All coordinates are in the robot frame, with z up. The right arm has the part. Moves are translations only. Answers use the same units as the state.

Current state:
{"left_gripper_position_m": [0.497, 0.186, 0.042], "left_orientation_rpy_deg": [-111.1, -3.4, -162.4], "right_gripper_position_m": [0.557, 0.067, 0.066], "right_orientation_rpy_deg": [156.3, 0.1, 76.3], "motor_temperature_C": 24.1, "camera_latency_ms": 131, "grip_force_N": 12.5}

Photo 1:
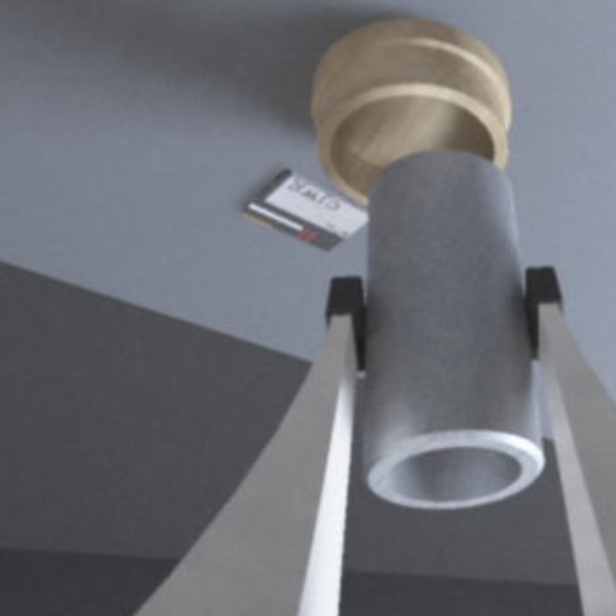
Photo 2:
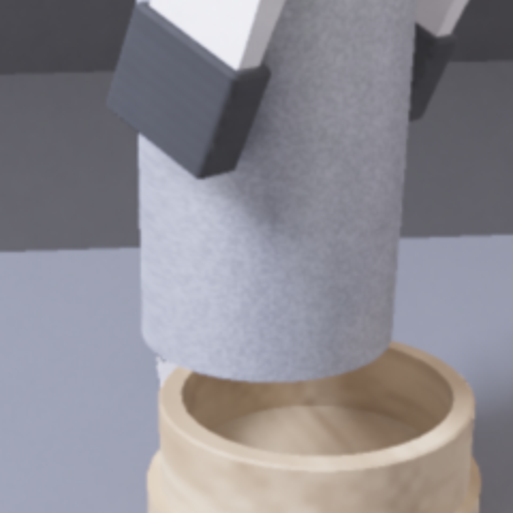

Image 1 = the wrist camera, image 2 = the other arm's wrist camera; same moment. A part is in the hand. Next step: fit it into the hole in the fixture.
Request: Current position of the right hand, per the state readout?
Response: [0.557, 0.067, 0.066]
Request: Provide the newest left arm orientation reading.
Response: [-111.1, -3.4, -162.4]
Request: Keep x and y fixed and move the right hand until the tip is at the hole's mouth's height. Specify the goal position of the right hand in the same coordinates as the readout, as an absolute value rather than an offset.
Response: [0.557, 0.067, 0.055]
